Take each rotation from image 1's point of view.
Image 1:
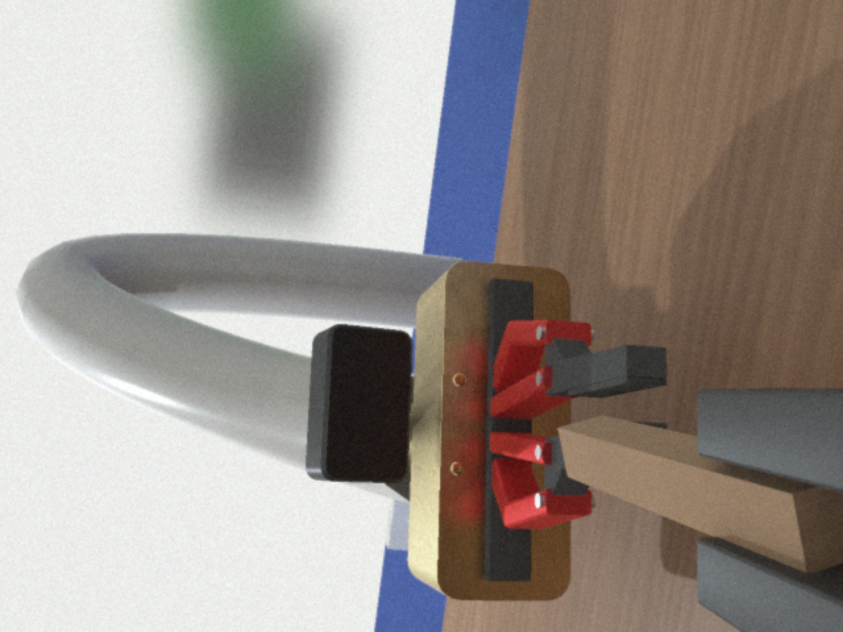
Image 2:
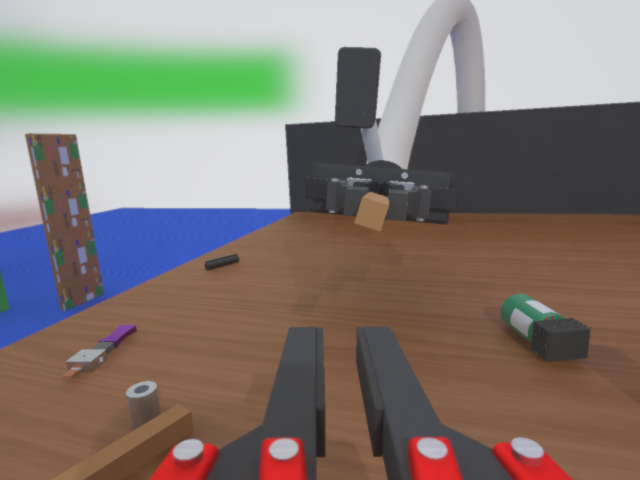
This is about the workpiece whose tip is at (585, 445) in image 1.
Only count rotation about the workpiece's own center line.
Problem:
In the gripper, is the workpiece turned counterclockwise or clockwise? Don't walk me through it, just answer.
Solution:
Counterclockwise
